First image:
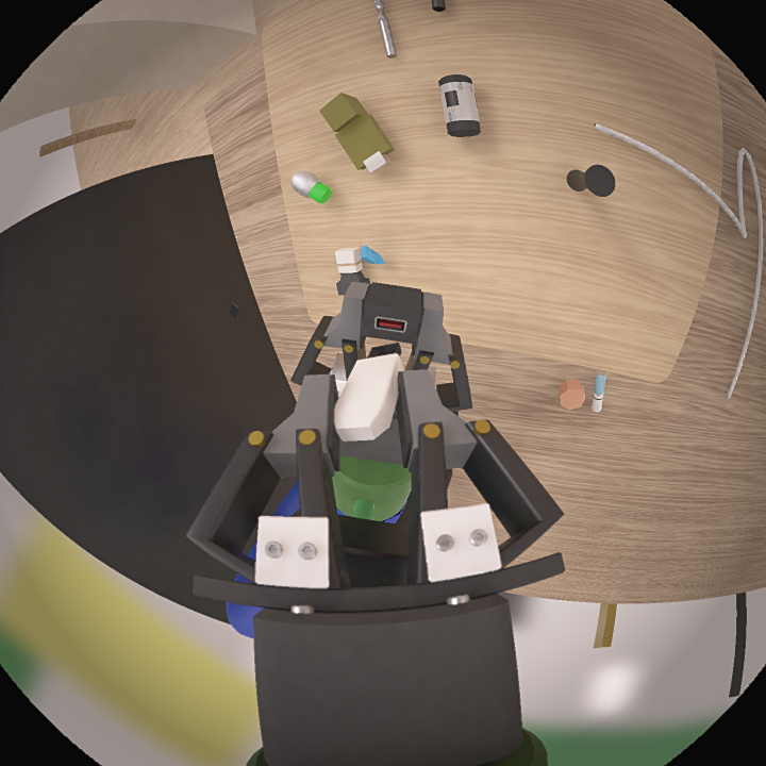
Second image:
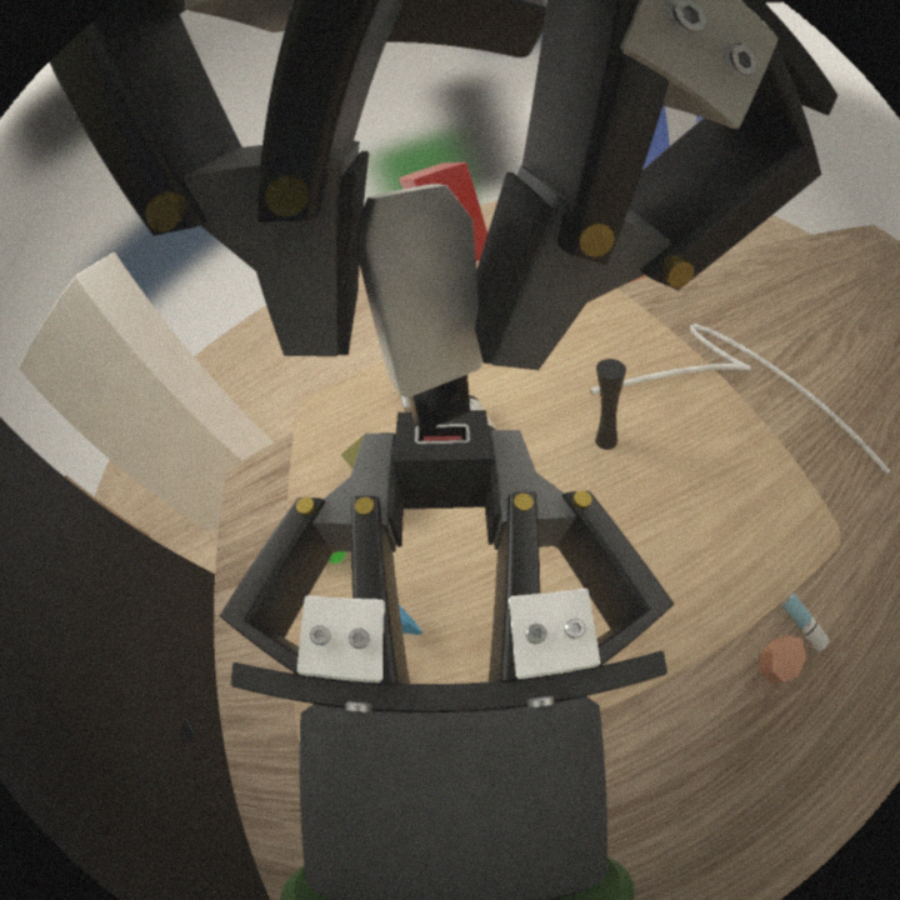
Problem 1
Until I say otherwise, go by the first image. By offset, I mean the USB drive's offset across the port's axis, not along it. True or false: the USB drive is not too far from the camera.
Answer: False

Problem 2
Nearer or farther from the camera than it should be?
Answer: farther

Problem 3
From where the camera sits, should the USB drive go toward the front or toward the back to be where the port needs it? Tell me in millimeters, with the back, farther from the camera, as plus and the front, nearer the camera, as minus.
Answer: -5.0 mm

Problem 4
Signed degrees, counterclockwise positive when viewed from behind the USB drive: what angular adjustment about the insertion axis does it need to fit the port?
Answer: -25

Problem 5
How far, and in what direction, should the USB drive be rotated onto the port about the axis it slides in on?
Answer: 25 degrees clockwise

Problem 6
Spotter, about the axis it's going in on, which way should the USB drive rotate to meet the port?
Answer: Clockwise

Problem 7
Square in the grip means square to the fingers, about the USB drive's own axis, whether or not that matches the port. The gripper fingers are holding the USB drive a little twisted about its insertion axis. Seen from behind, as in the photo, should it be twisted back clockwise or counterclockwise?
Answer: Clockwise

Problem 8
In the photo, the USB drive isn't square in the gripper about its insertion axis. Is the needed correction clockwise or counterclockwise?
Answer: Clockwise

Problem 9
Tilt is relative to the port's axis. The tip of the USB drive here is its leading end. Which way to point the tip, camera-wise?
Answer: Toward the camera.

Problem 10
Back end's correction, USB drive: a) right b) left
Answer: a

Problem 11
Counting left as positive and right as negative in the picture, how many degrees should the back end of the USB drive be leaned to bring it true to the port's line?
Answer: -6°

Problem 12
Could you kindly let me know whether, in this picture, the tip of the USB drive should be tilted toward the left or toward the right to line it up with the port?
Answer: The tip should be tilted toward the left.
